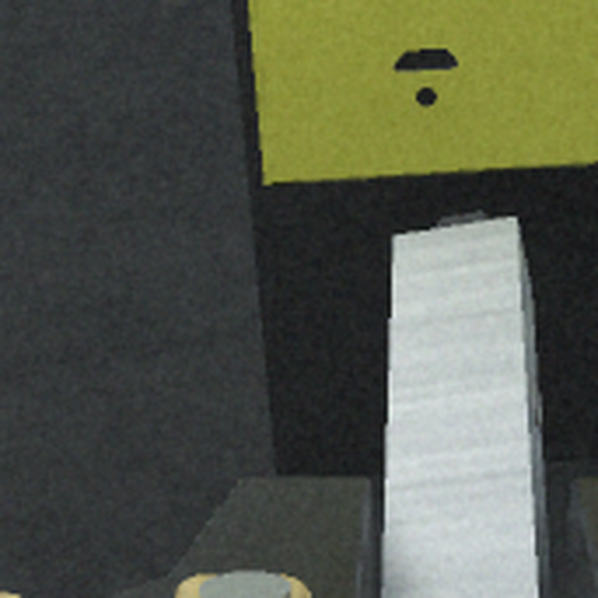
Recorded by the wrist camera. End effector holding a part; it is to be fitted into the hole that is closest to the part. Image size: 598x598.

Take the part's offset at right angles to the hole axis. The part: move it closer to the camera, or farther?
Closer
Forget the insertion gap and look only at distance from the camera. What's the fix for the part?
Move it toward the camera.
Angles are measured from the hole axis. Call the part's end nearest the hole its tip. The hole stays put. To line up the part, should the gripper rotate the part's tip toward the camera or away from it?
Rotate the tip 3° away from the camera.
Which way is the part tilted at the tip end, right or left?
Right
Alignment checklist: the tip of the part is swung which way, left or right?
right
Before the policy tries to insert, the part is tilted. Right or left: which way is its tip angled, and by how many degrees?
Right, 7 degrees
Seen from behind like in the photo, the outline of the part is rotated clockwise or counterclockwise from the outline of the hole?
counterclockwise
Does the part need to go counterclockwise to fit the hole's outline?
No
